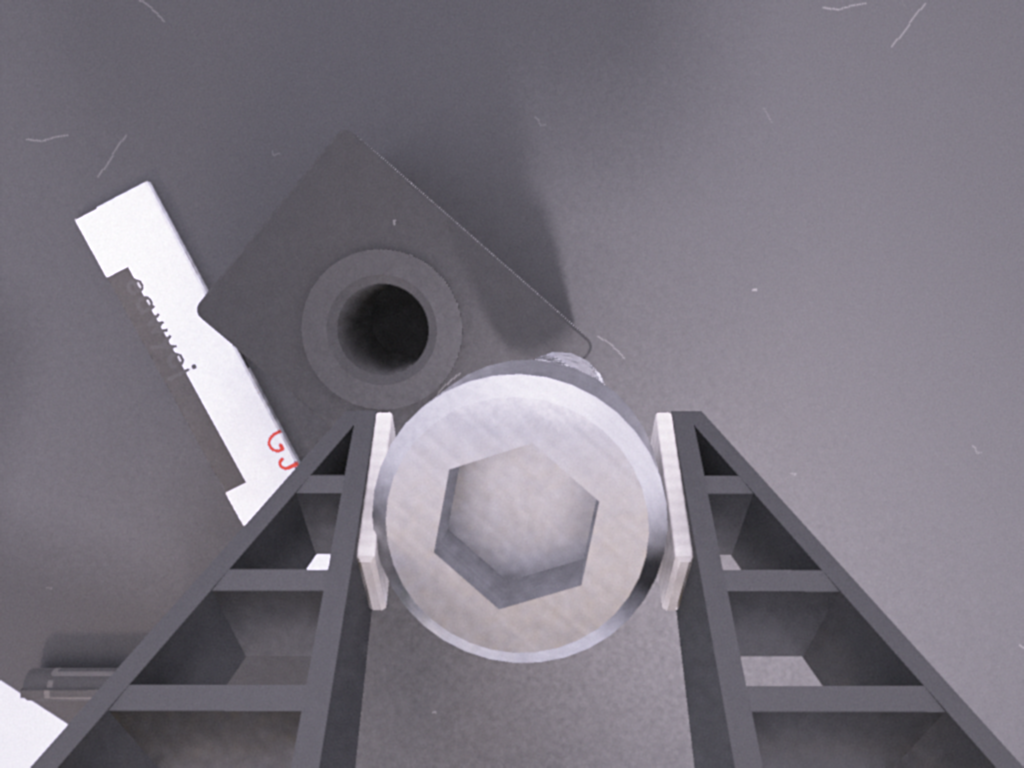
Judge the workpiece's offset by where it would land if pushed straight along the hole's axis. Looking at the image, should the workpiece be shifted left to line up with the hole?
Yes

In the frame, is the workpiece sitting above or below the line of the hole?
Below

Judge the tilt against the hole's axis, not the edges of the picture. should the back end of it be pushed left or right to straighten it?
right
